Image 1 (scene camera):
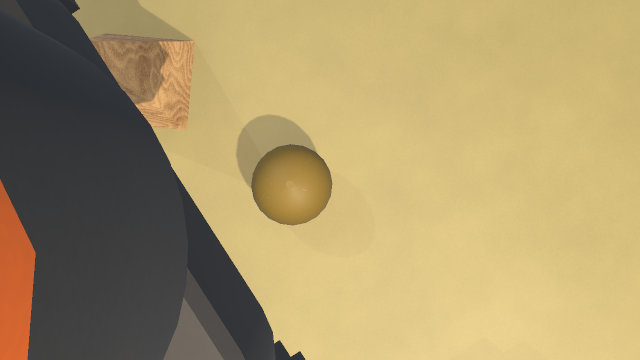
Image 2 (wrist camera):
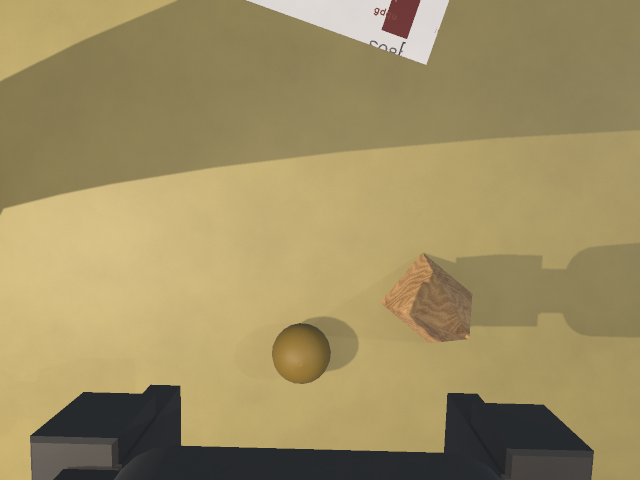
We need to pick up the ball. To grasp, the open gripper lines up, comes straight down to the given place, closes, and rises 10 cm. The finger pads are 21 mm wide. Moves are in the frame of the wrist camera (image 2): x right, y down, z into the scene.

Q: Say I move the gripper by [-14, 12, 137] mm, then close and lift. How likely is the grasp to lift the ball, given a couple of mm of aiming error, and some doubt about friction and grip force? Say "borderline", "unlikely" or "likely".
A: likely

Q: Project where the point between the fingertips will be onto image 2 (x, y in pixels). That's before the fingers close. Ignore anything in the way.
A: [294, 350]
